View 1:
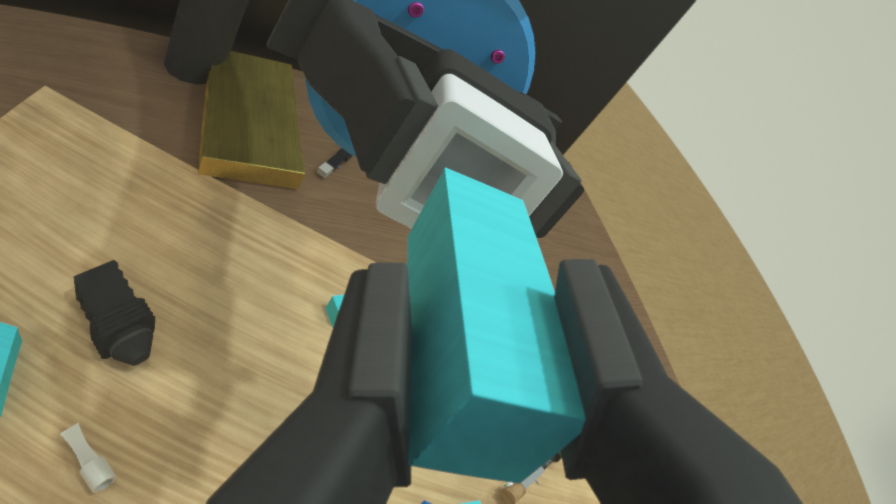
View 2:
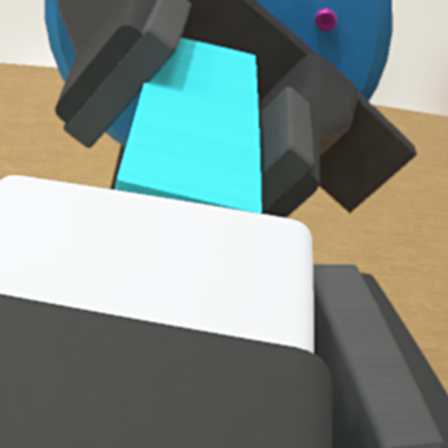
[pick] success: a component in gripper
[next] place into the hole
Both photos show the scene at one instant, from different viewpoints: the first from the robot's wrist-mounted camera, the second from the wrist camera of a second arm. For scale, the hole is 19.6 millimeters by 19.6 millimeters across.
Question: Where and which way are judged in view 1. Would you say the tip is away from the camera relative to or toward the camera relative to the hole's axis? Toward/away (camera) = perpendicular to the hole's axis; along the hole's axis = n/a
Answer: toward
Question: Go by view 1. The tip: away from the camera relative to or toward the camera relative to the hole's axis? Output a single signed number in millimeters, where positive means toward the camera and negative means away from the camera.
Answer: 1.1
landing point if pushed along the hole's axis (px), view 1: (461, 186)
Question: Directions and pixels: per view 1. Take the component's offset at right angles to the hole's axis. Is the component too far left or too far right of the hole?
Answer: left
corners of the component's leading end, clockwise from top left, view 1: (444, 167), (522, 200), (481, 262), (407, 236)
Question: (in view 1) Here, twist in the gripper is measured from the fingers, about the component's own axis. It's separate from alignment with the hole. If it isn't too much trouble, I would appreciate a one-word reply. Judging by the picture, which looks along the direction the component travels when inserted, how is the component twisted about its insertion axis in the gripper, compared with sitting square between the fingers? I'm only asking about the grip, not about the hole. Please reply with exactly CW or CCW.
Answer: CW
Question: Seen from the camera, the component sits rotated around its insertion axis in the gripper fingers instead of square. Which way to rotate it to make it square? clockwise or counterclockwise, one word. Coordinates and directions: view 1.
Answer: counterclockwise
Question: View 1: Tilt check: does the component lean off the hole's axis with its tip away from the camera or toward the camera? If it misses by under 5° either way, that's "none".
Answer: none
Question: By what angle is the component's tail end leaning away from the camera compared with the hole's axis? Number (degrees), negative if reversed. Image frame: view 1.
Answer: 2
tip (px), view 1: (464, 218)
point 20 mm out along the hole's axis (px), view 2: (165, 223)
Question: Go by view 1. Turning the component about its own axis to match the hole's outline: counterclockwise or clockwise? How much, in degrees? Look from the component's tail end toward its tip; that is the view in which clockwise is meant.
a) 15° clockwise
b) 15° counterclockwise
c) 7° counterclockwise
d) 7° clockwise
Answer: d
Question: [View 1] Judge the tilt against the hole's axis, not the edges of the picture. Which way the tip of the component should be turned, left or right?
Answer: It should be turned to the right.
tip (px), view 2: (173, 254)
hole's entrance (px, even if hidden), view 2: (139, 320)
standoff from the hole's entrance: 13.7 mm
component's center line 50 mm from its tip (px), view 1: (497, 429)
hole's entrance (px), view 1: (468, 189)
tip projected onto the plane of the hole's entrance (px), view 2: (156, 324)
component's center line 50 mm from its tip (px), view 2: (195, 93)
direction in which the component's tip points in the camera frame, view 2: [-0.24, 0.57, -0.79]
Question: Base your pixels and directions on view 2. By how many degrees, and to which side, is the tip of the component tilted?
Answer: 3° to the right
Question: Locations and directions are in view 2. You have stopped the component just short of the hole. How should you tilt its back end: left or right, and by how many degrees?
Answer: Right, 3°
